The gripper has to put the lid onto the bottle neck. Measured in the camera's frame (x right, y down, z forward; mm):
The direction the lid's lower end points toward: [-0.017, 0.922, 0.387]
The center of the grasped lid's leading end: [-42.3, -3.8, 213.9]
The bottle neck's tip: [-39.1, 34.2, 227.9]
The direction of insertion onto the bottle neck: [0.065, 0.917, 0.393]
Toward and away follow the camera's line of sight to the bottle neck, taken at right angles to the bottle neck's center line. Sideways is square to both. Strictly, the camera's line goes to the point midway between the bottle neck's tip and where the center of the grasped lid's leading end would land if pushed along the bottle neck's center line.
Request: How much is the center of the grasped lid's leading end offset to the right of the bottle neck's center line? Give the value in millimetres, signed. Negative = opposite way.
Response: -0.1
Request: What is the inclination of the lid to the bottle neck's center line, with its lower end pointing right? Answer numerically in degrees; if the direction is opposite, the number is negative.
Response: -5
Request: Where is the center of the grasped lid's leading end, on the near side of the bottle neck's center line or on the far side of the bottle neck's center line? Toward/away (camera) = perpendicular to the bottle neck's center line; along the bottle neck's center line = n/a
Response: far side
